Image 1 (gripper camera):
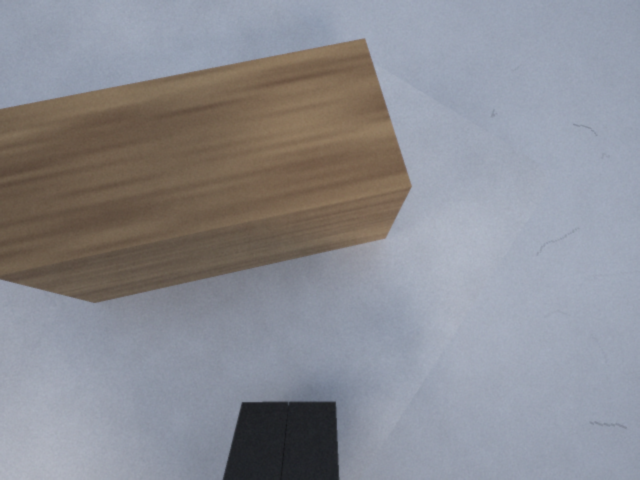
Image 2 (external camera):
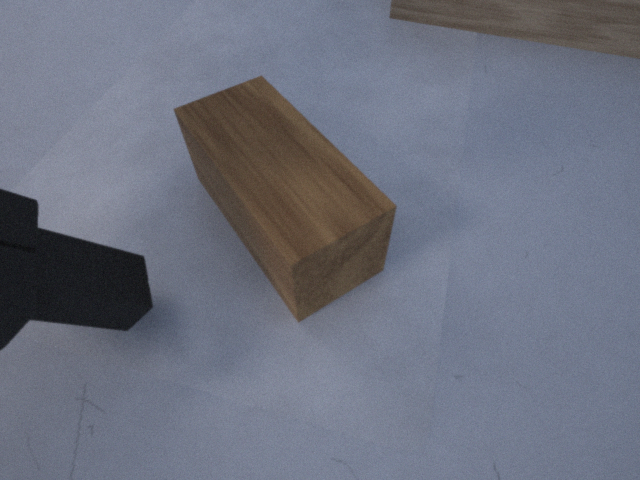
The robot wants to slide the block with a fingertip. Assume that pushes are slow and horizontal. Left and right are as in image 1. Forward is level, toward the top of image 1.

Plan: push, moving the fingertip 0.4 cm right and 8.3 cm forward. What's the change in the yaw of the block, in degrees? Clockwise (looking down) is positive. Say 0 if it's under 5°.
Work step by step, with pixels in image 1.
The push goes from [290, 421] to [306, 165].
In image 1, it goes mostly up.
The center of mass is at [216, 183]. Projected to the push's height, it's at [225, 197].
The push's line passes right of the center of mass.
Pushing up, right of the center of mass, turns it counterclockwise.
Answer: -35

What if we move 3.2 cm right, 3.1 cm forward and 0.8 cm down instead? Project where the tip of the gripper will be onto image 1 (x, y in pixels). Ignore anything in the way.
[391, 318]

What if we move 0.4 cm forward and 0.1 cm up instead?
[291, 407]

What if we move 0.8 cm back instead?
[289, 452]
